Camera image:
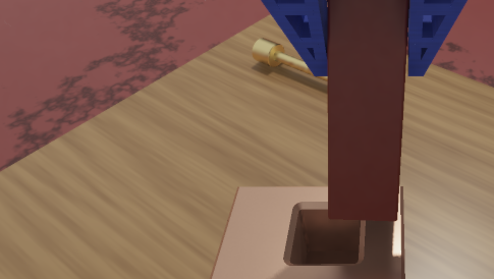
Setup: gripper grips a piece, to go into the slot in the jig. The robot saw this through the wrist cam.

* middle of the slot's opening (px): [326, 231]
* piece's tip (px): [364, 201]
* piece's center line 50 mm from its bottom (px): [368, 48]
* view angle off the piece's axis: 58 deg
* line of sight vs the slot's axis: 37 deg
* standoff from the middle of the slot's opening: 11.8 mm
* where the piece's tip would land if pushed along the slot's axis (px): [365, 224]
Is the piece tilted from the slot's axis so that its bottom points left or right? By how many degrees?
left, 6 deg
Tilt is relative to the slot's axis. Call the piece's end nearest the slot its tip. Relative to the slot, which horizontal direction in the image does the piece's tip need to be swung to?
Right
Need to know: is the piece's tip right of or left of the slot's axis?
right
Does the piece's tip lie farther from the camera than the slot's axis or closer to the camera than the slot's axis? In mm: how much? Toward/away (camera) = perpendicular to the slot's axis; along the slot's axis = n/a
farther, 0.8 mm
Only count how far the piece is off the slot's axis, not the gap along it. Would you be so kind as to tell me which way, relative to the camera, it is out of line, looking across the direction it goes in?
Away from the camera
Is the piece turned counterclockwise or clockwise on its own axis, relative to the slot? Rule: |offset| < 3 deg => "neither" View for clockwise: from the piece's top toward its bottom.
neither
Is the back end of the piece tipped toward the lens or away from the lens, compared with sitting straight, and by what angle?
Away from the lens, 19°
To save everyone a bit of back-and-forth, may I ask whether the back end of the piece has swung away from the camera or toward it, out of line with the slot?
Away
